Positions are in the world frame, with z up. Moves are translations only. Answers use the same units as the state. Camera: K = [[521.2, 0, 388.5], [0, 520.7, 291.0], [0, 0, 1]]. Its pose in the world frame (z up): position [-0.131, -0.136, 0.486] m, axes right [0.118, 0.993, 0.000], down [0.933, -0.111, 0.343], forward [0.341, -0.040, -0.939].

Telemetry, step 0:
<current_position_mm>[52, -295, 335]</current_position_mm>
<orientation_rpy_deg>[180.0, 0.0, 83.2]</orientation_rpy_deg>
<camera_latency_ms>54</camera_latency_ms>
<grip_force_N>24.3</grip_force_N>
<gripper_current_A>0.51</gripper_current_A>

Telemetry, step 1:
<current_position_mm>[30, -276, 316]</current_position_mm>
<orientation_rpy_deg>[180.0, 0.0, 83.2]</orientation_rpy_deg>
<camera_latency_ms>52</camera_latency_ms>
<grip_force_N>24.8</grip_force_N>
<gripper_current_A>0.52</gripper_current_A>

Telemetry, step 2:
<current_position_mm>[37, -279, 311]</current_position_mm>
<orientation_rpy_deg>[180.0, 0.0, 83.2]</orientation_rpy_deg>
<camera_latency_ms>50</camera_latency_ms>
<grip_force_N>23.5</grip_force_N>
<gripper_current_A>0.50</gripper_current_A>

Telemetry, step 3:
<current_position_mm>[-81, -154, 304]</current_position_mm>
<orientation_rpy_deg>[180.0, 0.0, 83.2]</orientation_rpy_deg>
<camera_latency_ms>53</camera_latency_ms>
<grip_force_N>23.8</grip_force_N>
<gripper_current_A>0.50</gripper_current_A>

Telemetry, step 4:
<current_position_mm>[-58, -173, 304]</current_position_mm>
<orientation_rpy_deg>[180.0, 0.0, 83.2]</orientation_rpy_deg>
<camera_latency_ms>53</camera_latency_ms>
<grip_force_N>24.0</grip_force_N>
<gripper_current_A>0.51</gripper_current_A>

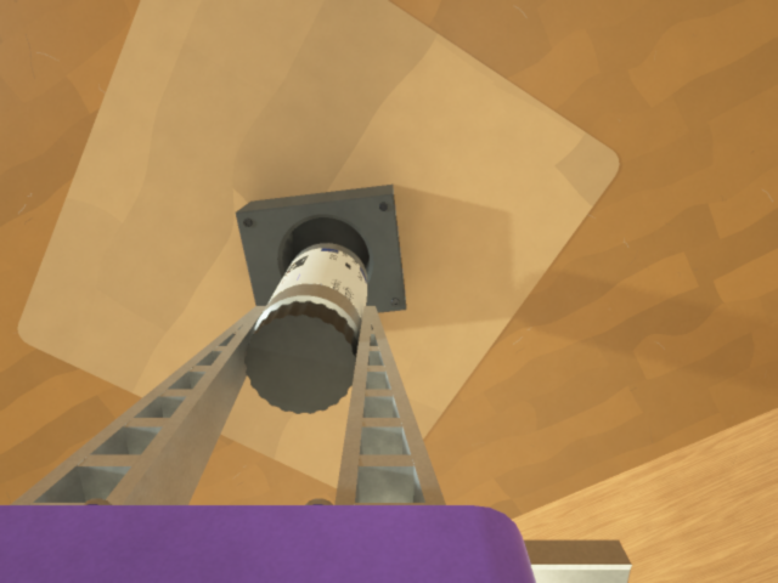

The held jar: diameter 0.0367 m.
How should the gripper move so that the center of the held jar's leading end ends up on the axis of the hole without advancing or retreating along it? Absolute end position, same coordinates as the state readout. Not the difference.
[-60, -177, 304]
